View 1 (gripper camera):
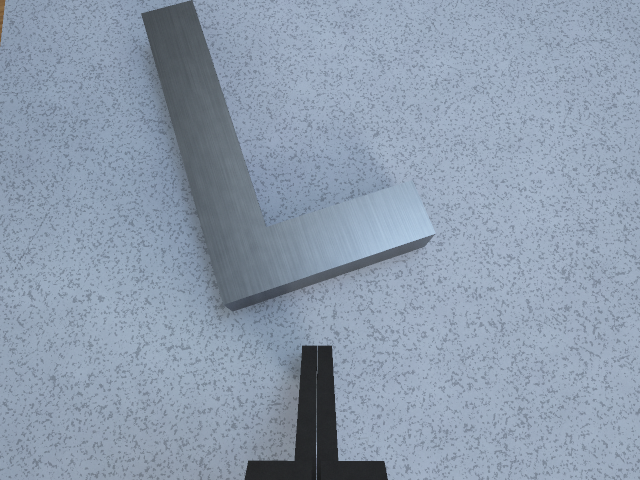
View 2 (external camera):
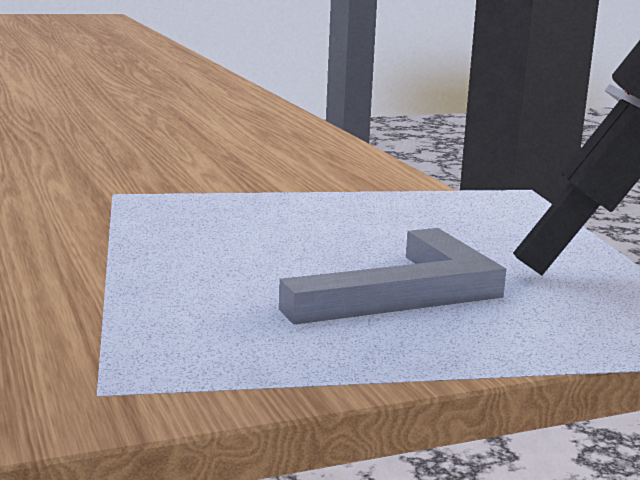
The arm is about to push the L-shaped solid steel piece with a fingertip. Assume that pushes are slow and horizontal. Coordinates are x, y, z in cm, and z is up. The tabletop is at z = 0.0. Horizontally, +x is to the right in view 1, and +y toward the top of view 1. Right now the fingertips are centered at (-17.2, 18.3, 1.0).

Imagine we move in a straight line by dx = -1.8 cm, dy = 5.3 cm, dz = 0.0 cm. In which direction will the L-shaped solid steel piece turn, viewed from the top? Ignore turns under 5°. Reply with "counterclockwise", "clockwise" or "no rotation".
no rotation

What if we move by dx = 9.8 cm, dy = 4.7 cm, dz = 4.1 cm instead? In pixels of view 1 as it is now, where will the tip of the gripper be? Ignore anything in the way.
(613, 223)

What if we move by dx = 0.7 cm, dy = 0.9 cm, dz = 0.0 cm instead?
(334, 348)

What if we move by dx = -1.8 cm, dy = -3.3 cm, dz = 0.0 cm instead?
(267, 465)
